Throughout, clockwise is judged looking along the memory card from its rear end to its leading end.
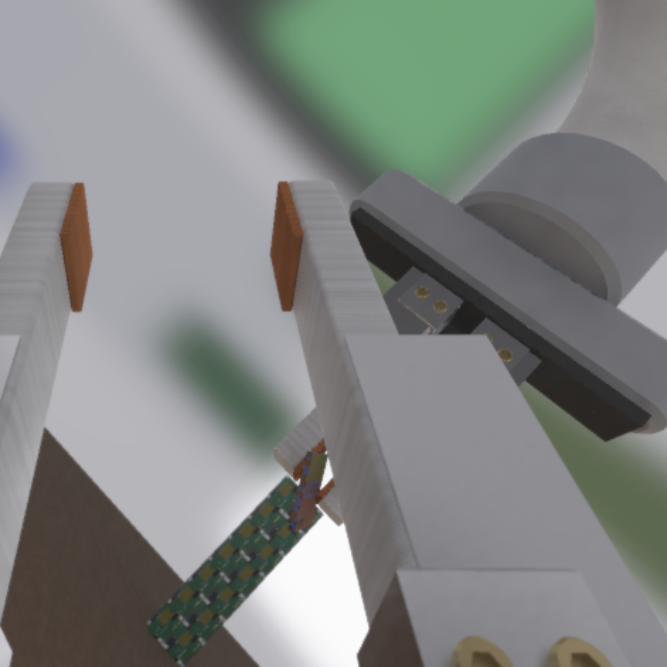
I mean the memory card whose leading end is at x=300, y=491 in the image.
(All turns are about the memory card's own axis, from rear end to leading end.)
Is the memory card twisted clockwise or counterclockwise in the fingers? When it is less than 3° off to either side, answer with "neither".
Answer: clockwise
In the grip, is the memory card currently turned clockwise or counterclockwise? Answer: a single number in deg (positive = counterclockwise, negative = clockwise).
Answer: -28
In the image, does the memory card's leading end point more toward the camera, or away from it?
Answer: toward
